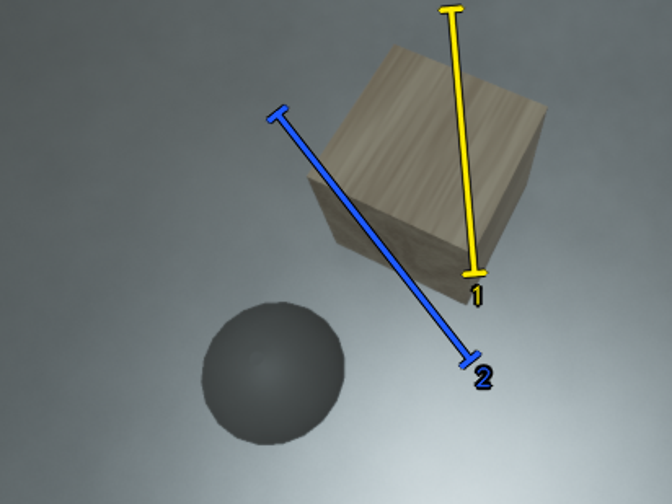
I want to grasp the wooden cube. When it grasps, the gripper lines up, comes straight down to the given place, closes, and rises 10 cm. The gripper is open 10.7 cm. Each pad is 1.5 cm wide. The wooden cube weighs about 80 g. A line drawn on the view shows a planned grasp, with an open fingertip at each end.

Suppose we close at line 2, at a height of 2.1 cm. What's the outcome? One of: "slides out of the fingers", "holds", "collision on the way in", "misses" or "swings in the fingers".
holds
